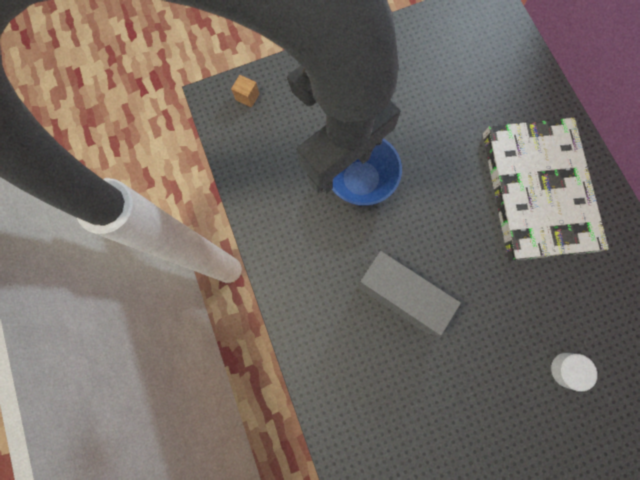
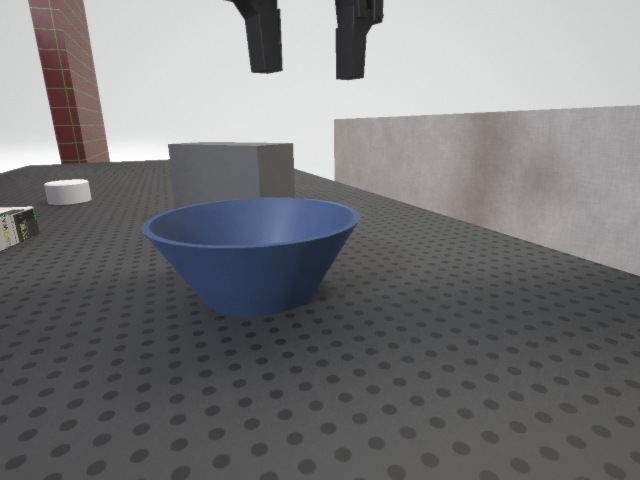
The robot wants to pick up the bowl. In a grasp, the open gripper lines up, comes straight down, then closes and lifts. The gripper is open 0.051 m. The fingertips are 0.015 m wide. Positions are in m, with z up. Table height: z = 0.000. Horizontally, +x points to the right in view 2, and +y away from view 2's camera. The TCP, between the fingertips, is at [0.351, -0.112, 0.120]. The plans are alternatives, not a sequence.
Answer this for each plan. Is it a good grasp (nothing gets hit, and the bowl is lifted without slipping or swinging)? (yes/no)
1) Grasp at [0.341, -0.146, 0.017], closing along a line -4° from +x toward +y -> no
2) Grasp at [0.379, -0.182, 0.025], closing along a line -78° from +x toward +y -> no
